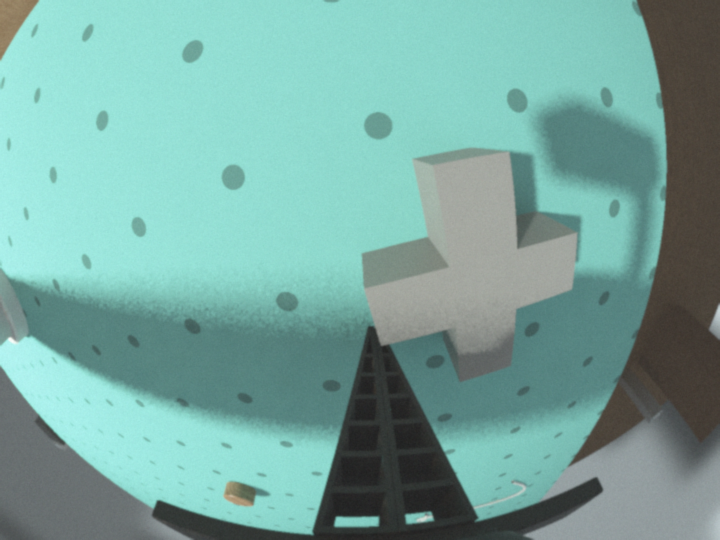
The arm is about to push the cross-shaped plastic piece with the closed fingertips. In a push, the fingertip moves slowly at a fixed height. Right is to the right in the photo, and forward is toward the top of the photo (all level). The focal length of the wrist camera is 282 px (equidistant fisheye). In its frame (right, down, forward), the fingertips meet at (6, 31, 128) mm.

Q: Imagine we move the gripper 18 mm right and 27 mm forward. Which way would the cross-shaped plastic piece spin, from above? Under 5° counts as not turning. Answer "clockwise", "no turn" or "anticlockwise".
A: clockwise

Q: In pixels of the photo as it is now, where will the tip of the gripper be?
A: (417, 284)

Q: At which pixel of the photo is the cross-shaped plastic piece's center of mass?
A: (471, 271)

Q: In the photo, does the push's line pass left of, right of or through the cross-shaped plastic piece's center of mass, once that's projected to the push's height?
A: Left of it
